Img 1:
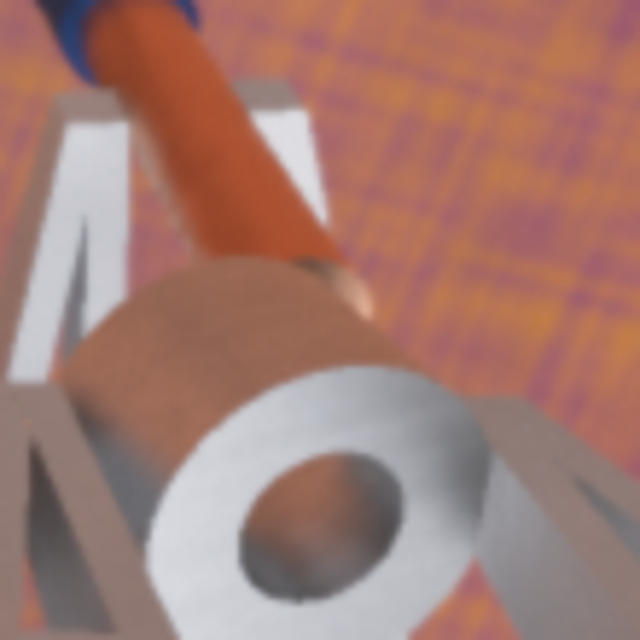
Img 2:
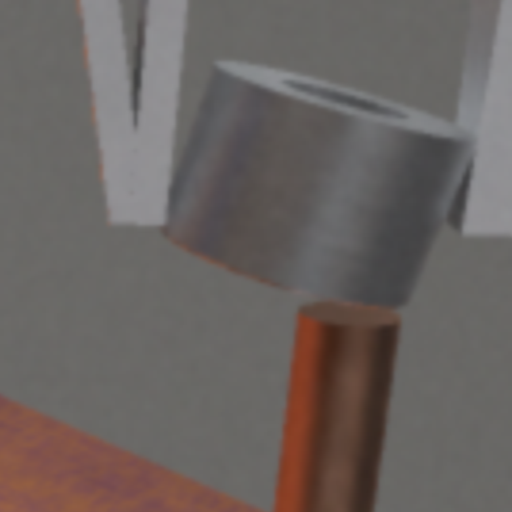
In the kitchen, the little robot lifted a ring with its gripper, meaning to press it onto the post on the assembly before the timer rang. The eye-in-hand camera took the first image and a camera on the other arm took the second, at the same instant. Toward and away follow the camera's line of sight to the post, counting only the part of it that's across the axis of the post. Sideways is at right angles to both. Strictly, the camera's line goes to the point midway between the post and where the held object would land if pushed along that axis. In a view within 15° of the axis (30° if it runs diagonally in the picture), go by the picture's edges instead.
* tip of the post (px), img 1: (301, 317)
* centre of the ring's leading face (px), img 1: (203, 406)
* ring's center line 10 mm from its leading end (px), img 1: (290, 496)
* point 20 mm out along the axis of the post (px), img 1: (407, 493)
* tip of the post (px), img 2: (349, 313)
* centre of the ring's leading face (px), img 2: (280, 263)
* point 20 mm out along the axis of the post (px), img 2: (382, 61)
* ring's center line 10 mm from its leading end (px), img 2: (328, 140)
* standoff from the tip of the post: 5 mm
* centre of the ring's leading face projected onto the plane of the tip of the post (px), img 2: (273, 321)
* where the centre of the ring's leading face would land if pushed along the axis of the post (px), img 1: (184, 367)
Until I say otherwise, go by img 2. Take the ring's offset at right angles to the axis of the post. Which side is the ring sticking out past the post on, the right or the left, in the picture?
left
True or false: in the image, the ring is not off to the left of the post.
False
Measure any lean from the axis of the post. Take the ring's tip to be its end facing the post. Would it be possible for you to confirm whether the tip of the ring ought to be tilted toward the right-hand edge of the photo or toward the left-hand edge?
It ought to be tilted toward the right-hand edge.
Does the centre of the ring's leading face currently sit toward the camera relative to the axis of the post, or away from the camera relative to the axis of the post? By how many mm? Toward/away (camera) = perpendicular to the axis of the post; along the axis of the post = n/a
5 mm toward
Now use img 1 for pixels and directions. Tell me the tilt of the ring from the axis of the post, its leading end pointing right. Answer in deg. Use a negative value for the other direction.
-11
